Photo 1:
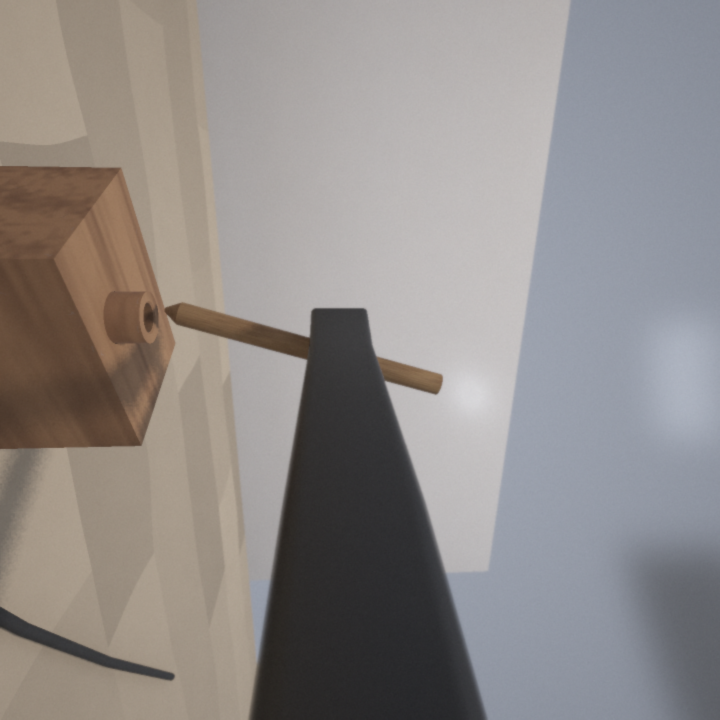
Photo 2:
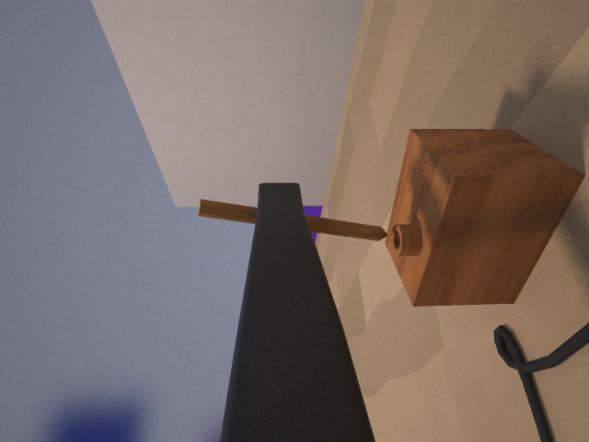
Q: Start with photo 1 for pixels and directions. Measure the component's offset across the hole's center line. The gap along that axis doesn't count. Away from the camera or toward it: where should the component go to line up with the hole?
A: Toward it

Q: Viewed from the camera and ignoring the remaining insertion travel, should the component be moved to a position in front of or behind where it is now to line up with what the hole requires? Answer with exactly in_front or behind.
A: in_front

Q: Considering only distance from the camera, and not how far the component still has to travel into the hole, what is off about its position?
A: It is too far from the camera

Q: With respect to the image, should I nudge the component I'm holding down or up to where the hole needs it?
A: down

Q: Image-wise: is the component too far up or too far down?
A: Too far up

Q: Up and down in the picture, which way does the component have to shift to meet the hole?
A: Down

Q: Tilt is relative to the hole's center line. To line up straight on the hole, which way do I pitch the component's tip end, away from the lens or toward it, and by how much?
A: Away from the lens, 4.2°

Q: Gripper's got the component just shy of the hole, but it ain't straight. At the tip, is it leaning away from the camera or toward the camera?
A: Toward

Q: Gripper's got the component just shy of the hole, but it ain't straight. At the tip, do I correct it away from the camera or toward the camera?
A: Away

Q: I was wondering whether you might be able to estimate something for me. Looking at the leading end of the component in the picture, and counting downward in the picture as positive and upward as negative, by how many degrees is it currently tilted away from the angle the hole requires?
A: -16.3°

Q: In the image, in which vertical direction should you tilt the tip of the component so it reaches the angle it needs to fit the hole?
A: Down

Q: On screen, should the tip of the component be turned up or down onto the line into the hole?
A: down
